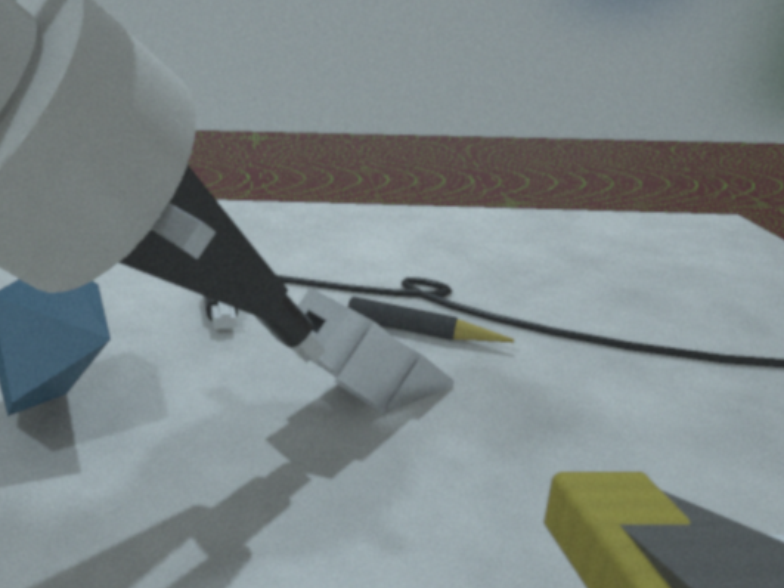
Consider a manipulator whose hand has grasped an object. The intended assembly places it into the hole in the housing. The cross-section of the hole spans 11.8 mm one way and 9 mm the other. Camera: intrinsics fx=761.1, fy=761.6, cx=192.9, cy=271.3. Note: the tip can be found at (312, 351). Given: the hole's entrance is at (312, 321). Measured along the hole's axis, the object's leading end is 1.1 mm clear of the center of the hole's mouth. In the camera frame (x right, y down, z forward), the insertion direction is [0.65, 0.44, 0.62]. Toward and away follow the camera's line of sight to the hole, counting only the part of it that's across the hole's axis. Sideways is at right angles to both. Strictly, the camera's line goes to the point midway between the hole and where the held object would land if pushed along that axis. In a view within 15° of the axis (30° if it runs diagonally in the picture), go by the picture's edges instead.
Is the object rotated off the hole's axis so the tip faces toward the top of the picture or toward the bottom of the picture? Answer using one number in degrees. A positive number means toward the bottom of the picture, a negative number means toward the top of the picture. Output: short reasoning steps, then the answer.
Tip at (312, 351)
20 mm back along its center line: (287, 323)
If it were straight, that would be at (284, 331)
The difference has a component of 8.3 px toward the top of the picture
At about 2.53 px/mm, that's 8.3 / 2.53 = 3.3 mm
Its tail end leans asin(3.3 / 20) = 9° that way, so its tip points toward the bottom of the picture
Answer: +9

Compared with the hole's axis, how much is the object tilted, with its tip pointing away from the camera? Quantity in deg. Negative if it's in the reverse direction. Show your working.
Tip at (312, 351)
20 mm back along its center line: (287, 323)
If it were straight, that would be at (284, 331)
The difference has a component of 3.1 px further from the camera
At about 1.85 px/mm, that's 3.1 / 1.85 = 1.7 mm
Its tail end leans asin(1.7 / 20) = 5° that way, so its tip points nearer to the camera
Answer: -5

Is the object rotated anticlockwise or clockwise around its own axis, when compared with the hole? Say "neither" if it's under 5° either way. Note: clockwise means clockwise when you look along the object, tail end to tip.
neither

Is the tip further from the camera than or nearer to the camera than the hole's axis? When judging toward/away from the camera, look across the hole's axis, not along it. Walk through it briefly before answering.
Tip at (312, 351), hole at (312, 321)
Gap along the axis ≈ 1.1 mm
Pushed straight in, it lands at (313, 352)
Its miss has a component of 18.7 px nearer to the camera
Scale that way ≈ 1.82 px/mm
Offset = 18.7 / 1.82 = 10.3 mm
Answer: nearer

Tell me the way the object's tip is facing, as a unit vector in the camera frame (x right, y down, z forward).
[0.58, 0.60, 0.55]

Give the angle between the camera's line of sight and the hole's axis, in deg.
42°

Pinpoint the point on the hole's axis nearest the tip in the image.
(311, 320)
